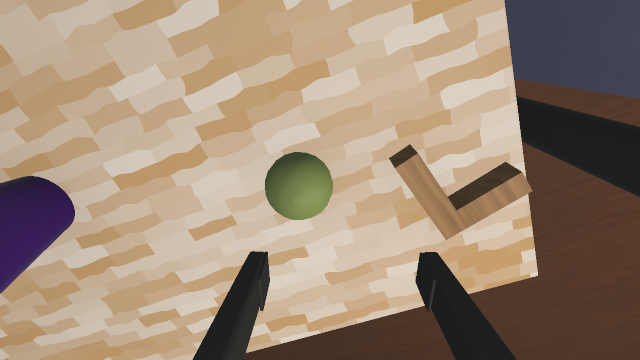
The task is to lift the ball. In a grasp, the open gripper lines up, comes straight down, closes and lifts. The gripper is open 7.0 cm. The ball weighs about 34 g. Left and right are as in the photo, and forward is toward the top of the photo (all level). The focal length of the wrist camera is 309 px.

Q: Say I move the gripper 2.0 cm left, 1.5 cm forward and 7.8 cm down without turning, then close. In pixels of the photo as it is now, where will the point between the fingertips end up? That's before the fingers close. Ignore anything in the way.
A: (307, 175)

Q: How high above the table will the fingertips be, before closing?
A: 2.7 cm

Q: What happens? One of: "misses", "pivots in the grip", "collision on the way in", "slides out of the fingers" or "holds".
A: holds

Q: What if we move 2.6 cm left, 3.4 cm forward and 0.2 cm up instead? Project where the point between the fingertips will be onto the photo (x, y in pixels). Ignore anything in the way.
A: (284, 205)

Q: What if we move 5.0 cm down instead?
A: (338, 214)

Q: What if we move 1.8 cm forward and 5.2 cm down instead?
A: (338, 186)

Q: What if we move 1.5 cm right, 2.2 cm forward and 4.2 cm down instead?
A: (365, 187)

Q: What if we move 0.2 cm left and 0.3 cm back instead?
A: (338, 272)

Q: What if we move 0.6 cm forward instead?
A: (343, 255)

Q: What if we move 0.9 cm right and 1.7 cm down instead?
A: (358, 245)

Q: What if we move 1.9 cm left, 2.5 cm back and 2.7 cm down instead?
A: (305, 270)
